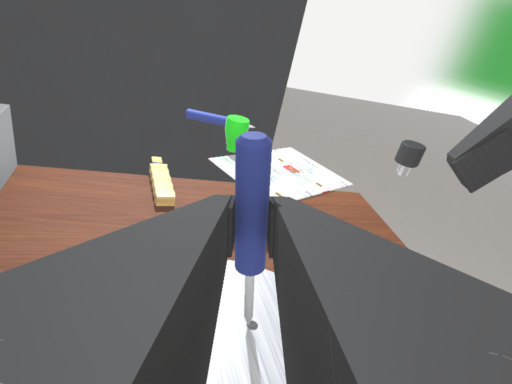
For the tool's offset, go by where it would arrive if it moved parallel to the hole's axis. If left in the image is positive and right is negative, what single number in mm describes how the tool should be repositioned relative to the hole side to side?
-2 mm
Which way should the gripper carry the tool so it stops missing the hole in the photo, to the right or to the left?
It should carry it to the right.
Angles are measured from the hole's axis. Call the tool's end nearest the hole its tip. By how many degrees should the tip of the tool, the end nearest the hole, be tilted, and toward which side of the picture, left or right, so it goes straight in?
10° to the left
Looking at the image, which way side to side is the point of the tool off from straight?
Right
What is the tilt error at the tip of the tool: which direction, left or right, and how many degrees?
Right, 10°
